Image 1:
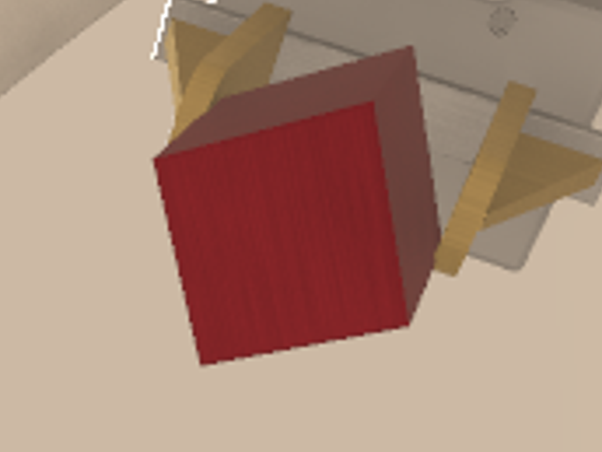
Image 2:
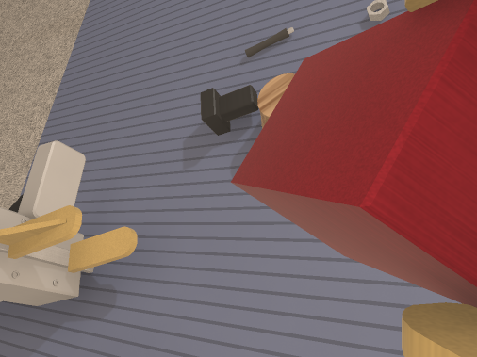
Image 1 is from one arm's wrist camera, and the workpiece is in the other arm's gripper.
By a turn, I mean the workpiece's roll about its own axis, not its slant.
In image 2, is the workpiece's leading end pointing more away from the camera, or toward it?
away

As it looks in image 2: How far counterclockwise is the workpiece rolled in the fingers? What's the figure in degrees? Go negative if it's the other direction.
-31.6
